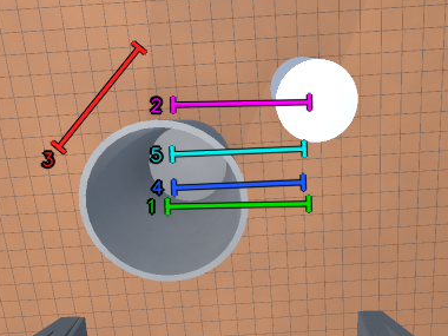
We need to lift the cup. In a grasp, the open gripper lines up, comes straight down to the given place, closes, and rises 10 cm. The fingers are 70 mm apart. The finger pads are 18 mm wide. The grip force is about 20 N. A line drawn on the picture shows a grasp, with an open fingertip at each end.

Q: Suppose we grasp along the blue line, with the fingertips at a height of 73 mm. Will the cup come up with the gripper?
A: Yes
